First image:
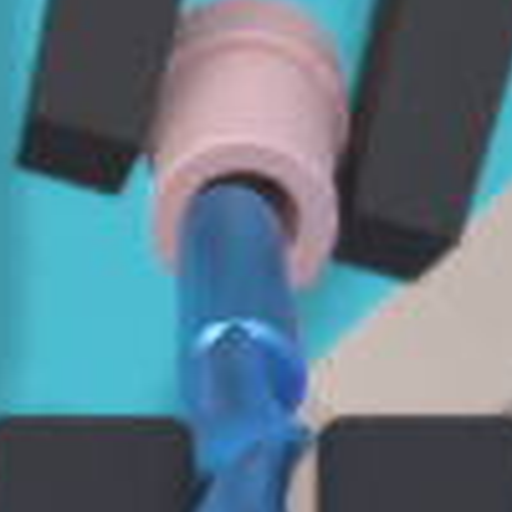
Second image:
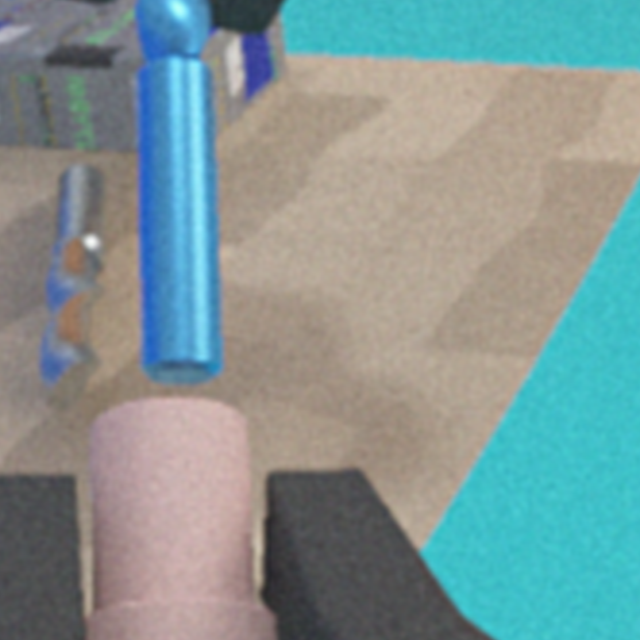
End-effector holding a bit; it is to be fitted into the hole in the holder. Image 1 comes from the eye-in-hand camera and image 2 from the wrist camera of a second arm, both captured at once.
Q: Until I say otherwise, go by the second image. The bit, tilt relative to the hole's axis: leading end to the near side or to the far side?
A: far side
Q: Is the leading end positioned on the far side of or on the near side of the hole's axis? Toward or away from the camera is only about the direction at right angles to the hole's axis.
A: near side
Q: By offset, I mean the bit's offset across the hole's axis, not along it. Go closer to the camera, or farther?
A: Farther.
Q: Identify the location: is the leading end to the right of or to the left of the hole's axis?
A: right
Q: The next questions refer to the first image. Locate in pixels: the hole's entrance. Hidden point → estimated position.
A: [242, 226]
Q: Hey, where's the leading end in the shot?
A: [228, 233]
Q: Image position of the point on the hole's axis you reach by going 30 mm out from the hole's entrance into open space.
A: [241, 451]
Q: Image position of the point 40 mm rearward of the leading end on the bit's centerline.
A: [250, 470]
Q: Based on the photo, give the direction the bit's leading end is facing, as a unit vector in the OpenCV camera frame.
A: [-0.04, -0.34, 0.94]
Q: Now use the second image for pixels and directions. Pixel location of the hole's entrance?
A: [168, 424]
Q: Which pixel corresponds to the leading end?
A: [182, 377]
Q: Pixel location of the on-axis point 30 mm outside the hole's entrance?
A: [155, 119]
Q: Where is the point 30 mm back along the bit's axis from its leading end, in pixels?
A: [174, 54]
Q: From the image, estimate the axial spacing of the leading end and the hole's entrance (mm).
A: 3.9 mm
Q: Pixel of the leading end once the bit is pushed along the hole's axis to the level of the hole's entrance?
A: [184, 420]
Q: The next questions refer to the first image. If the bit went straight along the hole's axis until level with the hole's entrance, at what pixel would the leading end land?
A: [228, 209]
